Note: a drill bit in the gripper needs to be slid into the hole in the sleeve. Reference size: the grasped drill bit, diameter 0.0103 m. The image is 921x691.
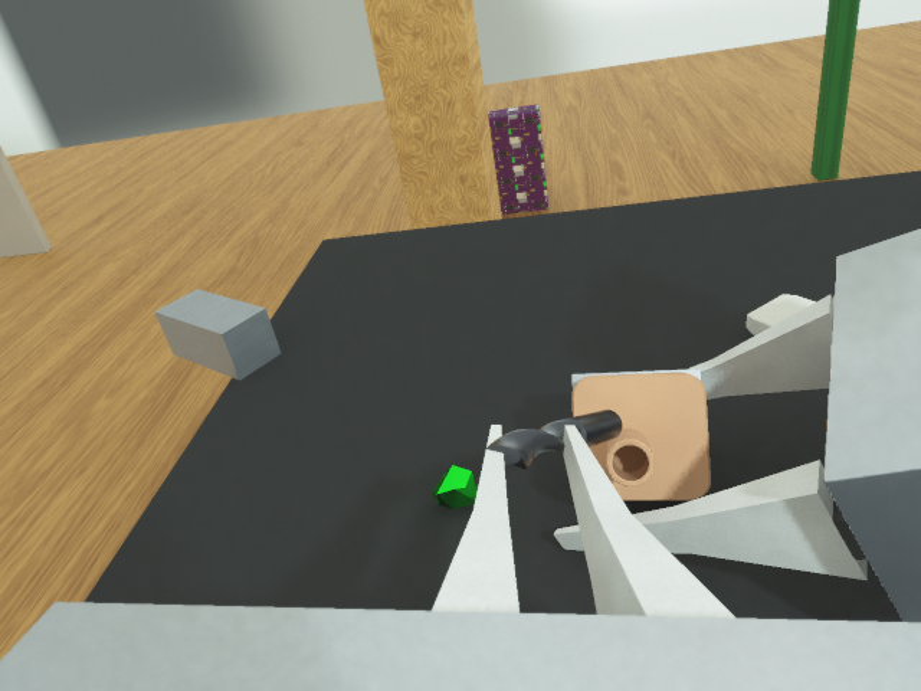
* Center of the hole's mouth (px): (630,463)
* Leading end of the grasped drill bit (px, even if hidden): (608,424)
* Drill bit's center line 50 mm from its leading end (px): (547,442)
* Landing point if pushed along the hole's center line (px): (608,422)
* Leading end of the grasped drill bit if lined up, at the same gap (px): (630,465)
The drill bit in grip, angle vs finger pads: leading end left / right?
Right
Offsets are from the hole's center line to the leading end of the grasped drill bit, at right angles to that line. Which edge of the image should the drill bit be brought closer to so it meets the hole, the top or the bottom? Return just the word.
bottom
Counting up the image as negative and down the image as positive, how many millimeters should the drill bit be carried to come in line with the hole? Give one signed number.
+13.7 mm
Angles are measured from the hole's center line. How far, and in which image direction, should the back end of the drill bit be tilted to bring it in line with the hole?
19.0° to the right
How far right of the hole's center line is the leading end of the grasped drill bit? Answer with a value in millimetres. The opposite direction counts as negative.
-7.3
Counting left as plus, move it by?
-7.3 mm
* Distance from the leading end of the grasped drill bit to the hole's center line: 15.5 mm
